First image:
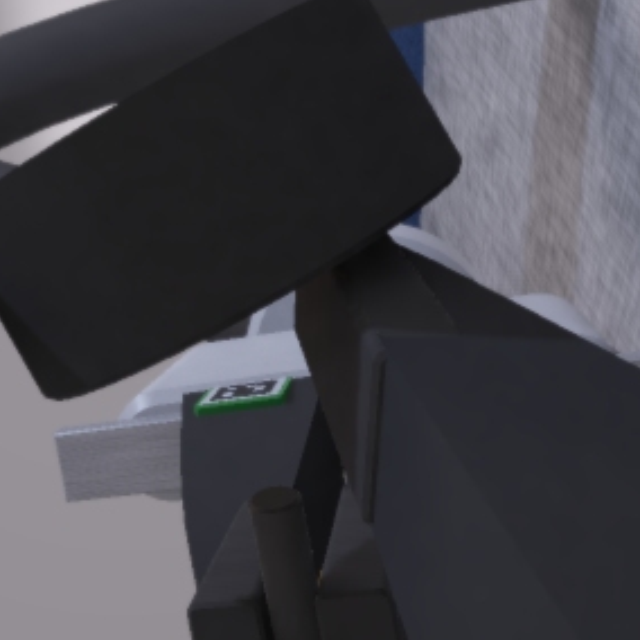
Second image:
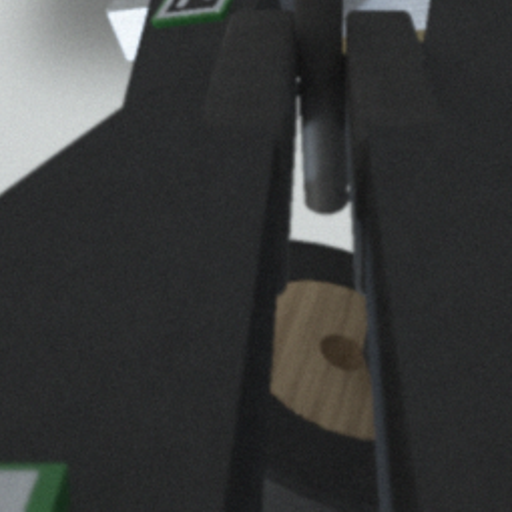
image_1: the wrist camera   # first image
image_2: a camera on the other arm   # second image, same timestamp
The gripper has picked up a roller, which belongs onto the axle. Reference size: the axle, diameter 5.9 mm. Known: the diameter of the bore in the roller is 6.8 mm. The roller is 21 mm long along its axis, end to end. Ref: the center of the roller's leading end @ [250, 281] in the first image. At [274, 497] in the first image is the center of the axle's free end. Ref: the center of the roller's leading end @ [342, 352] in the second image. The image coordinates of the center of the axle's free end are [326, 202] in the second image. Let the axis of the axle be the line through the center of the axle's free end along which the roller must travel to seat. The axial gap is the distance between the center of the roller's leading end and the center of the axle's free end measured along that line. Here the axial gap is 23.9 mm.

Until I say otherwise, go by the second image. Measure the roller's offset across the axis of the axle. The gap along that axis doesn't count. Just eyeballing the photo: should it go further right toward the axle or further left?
It should go further left.
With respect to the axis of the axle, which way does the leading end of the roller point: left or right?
Right
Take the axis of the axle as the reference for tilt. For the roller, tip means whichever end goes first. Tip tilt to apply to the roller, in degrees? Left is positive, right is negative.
+21°
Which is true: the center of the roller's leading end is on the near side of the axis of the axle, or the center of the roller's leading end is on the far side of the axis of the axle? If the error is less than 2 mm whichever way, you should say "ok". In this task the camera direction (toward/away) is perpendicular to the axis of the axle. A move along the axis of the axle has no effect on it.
Near side
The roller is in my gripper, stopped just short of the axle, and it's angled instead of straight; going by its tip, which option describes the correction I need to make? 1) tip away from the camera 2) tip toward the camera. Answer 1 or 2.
2
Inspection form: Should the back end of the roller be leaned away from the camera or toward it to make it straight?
The back end should be leaned 5° away from the camera.
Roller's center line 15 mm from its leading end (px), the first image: [180, 160]
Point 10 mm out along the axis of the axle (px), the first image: [257, 412]
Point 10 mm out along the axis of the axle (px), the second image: [329, 262]
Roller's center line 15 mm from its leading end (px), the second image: [309, 432]
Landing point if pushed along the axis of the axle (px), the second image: [337, 214]
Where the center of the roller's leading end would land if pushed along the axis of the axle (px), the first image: [289, 485]
